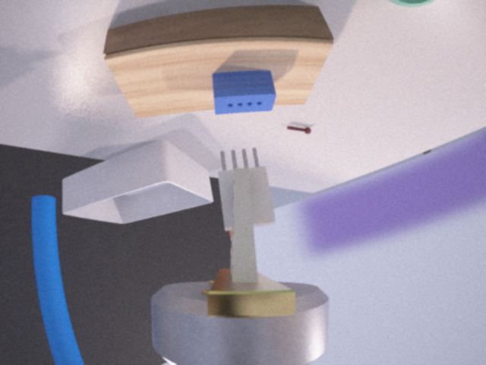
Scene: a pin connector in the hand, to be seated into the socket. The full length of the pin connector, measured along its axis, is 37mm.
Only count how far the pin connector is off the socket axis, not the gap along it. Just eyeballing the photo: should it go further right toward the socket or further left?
It should go further right.
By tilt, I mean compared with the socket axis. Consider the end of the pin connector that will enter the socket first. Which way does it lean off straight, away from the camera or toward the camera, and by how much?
Away from the camera, 5°
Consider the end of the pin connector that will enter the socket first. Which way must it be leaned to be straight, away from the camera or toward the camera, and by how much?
Toward the camera, 5°
